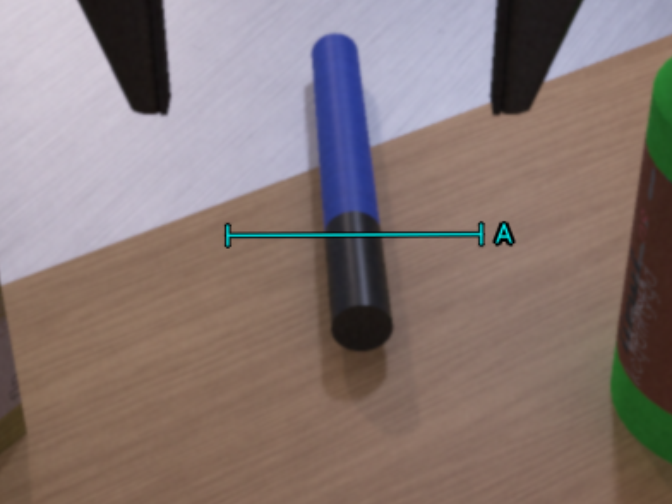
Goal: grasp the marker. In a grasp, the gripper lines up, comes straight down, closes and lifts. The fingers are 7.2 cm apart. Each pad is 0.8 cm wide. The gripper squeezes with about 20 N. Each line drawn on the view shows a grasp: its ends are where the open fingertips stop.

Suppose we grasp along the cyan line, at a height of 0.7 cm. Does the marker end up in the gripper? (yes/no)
yes
